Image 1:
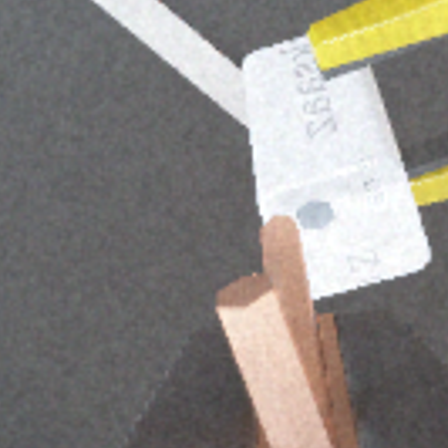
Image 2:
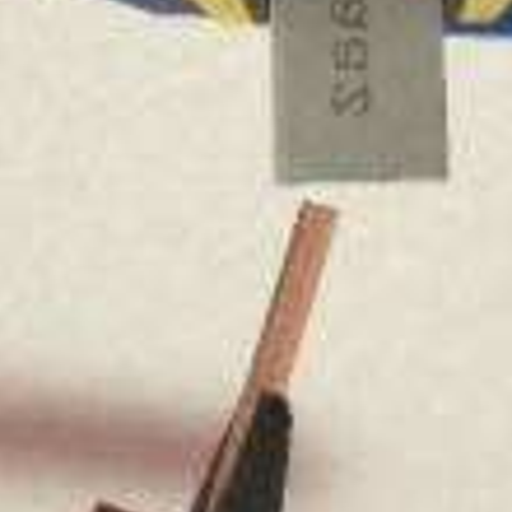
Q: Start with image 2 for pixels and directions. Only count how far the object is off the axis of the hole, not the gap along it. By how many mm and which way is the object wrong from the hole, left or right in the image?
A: 1.1 mm left
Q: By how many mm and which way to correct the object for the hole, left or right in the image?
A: 1.1 mm right
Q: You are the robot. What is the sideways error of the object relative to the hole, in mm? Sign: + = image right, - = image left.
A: -1.1 mm
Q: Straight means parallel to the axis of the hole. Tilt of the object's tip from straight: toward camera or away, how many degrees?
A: Away, 2°
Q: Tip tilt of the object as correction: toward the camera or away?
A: As correction, the tip should be tilted 2° toward the camera.
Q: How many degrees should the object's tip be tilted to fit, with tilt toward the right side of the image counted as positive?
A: -19°
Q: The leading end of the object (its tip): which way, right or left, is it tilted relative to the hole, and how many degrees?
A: Right, 19°
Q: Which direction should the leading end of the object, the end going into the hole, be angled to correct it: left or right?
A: left
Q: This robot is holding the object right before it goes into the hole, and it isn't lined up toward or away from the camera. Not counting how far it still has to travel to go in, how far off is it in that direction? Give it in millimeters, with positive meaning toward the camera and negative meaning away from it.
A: -5.6 mm
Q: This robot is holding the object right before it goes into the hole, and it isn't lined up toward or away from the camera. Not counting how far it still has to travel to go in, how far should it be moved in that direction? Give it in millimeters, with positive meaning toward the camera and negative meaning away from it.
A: +5.6 mm
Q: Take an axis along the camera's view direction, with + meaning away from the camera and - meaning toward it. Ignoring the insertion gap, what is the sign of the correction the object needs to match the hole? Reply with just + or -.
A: -
